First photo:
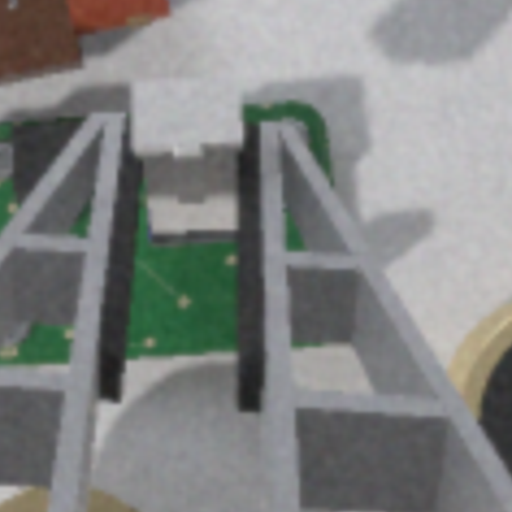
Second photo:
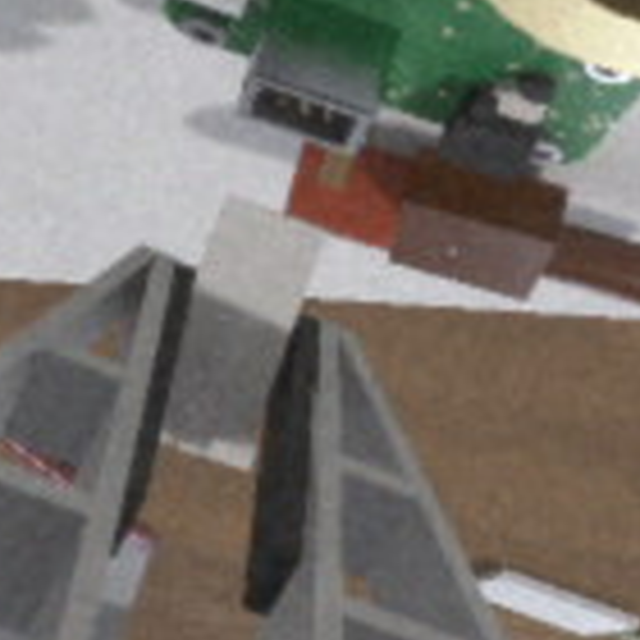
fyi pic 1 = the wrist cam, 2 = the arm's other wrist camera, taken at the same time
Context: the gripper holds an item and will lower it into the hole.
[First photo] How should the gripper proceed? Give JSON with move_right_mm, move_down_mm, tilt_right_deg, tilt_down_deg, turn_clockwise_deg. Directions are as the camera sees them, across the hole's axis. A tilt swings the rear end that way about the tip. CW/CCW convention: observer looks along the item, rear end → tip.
{"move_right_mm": 0.5, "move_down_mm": -1.0, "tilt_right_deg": 0, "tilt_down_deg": 21, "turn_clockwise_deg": -2}
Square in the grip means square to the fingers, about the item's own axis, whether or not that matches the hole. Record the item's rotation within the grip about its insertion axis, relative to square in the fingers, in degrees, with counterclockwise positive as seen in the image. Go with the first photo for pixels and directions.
+4.9°
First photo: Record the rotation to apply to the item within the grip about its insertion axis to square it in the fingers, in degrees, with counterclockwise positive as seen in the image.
-4.9°
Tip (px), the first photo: (193, 202)
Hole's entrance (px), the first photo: (199, 199)
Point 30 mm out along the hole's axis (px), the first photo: (193, 185)
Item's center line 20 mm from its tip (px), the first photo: (187, 129)
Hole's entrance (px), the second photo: (302, 116)
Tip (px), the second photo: (276, 212)
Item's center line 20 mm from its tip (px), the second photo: (206, 400)
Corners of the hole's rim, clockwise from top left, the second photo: (258, 83), (358, 118), (344, 148), (248, 114)
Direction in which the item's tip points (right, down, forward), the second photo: [0.34, -0.94, 0.09]
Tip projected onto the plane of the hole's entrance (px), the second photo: (308, 114)
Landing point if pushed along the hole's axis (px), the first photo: (195, 206)
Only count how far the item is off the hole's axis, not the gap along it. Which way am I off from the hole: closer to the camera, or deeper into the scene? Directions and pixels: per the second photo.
Closer to the camera.
